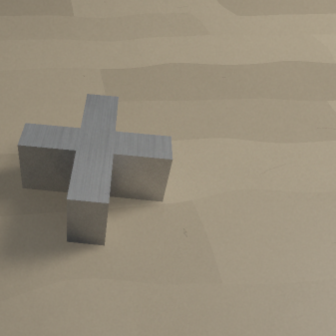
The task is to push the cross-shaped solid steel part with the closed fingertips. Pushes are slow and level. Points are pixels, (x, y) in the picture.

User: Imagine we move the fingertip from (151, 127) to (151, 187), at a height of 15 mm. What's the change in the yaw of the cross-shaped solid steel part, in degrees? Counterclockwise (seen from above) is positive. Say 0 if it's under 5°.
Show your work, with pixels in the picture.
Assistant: In the picture, it goes mostly down.
The center of mass is at (95, 162).
The push's line passes right of the center of mass.
Pushing down, right of the center of mass, turns it clockwise.
Answer: -41
